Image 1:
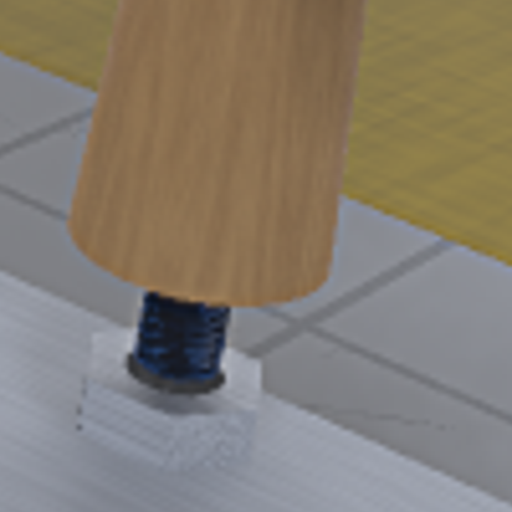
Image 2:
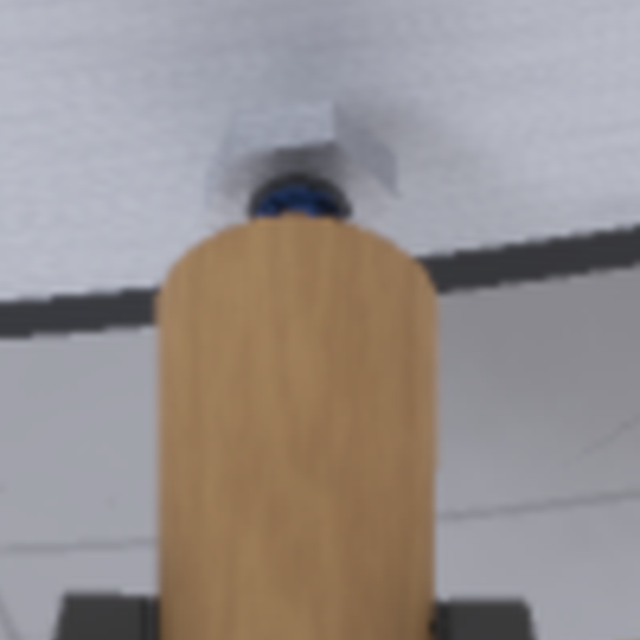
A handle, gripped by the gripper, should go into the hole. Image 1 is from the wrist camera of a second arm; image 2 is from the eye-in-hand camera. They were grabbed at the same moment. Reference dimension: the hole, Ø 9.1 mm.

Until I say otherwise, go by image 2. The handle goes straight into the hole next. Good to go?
Yes. It's lined up and straight, so slide it straight in.
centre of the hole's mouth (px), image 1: (174, 369)
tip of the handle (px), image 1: (176, 362)
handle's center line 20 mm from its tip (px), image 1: (213, 163)
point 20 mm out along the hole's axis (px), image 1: (211, 171)
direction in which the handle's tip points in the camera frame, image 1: [-0.09, 0.92, 0.38]
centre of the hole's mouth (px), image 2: (299, 212)
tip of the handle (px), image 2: (299, 218)
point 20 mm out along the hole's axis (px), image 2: (297, 379)
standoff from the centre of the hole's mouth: 0.08 cm
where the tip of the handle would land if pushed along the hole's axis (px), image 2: (299, 212)
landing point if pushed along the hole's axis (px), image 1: (174, 369)
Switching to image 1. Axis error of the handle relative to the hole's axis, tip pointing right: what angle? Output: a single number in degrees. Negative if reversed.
0
